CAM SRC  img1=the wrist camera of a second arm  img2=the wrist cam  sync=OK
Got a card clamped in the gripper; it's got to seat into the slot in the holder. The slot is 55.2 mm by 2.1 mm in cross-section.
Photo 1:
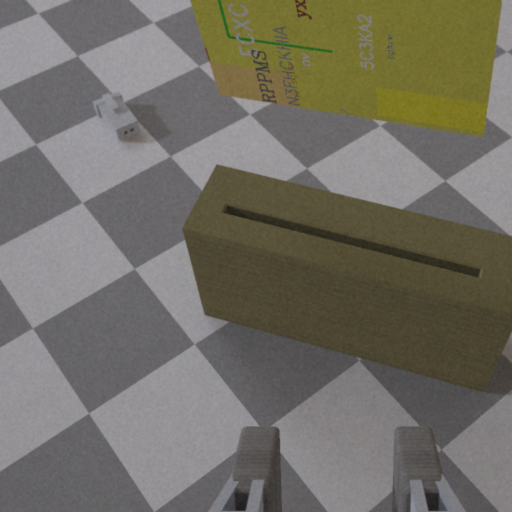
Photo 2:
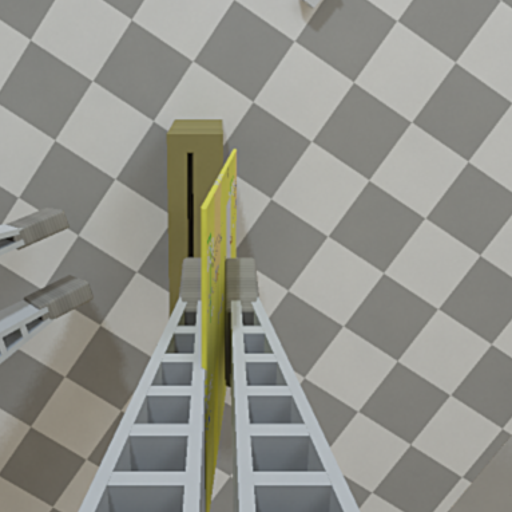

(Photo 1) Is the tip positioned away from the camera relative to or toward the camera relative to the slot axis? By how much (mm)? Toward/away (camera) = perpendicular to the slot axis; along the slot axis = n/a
away, 15.6 mm
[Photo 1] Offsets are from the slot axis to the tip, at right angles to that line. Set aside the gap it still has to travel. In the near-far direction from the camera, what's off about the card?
It's too far from the camera.
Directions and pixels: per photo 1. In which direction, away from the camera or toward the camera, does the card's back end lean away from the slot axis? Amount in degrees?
toward, 4°
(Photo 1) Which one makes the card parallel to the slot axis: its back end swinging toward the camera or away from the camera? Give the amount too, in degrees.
away, 4°
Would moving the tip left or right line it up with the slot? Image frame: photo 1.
right
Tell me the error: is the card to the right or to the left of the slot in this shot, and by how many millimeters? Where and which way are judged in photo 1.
To the left, 1.9 millimeters
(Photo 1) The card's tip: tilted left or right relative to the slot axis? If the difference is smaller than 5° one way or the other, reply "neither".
right
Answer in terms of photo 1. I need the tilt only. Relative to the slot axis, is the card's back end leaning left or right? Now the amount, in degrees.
left, 6°
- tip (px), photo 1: [346, 114]
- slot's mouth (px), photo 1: [349, 239]
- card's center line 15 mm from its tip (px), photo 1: [340, 55]
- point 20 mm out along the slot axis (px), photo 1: [353, 174]
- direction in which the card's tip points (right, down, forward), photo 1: [0.08, 0.52, 0.85]
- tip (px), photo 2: [234, 236]
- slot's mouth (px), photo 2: [190, 231]
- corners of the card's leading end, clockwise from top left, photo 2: [233, 153], [236, 153], [235, 317], [232, 317]
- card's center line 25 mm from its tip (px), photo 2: [229, 260]
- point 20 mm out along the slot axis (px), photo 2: [187, 253]
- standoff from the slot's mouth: 20.2 mm
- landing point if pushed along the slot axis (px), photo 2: [233, 216]
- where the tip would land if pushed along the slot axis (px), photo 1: [343, 182]
